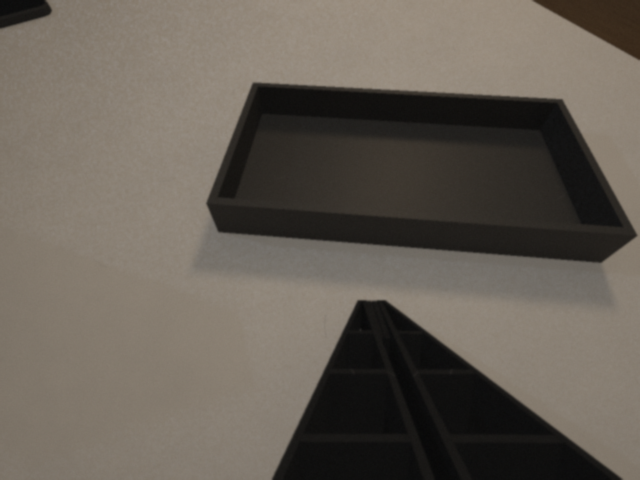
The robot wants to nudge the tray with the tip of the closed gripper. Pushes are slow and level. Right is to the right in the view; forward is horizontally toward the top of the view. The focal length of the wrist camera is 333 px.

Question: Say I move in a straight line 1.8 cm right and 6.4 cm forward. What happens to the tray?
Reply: It slides along with almost no turn.
